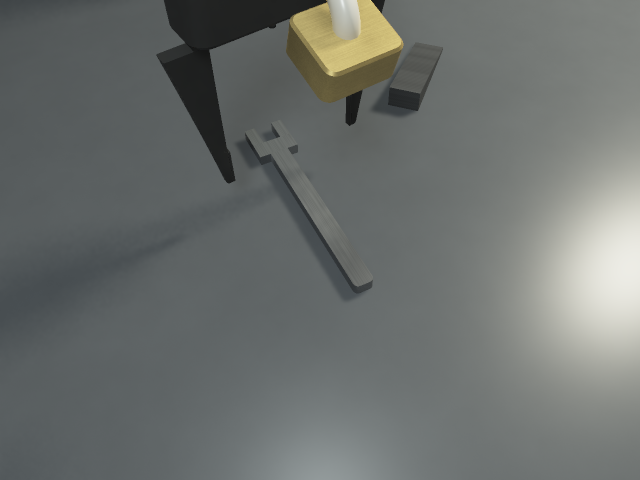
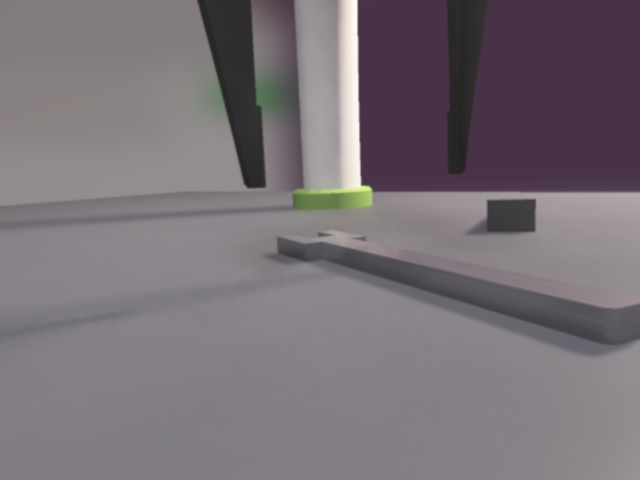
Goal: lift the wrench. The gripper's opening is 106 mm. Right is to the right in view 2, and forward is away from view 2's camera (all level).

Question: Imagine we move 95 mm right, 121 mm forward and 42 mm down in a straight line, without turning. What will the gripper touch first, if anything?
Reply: The plastic wedge
